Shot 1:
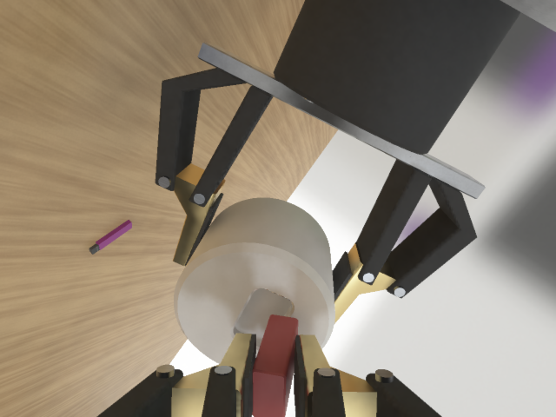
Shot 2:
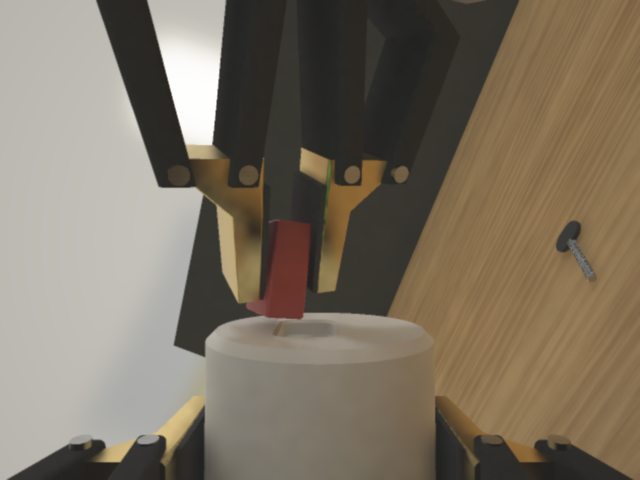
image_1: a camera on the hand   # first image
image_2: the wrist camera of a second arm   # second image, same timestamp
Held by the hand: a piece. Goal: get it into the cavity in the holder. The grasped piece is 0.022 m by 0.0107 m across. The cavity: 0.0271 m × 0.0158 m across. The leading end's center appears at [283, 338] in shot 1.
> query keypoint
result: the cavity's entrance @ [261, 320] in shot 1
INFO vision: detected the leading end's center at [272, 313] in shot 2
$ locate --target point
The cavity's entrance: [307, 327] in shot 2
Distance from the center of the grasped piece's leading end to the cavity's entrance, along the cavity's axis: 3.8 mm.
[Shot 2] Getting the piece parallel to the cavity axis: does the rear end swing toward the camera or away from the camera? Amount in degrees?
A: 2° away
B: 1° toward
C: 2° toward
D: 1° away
C
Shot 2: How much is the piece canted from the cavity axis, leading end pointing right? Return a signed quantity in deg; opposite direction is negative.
-6
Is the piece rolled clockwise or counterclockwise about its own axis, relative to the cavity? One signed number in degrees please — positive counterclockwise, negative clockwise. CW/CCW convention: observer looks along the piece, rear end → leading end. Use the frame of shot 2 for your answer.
24
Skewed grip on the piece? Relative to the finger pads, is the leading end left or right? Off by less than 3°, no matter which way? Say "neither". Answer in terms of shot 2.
Left
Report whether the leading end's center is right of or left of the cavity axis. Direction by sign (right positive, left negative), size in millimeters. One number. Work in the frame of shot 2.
-9.8
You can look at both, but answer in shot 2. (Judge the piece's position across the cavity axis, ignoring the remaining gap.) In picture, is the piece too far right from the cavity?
No
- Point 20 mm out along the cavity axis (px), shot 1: [253, 362]
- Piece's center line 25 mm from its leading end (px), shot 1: [268, 395]
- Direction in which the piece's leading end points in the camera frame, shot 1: [0.20, -0.40, 0.90]
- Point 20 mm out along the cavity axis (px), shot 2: [307, 257]
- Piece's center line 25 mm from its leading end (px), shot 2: [281, 227]
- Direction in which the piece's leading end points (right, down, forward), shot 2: [-0.09, 0.99, -0.09]
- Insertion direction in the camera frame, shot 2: [0.00, 1.00, -0.04]
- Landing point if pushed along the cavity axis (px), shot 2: [272, 327]
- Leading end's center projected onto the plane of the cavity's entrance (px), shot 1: [284, 331]
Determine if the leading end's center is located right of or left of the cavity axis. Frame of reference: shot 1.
Right
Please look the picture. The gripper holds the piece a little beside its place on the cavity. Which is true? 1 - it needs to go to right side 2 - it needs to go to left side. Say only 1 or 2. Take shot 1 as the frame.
2
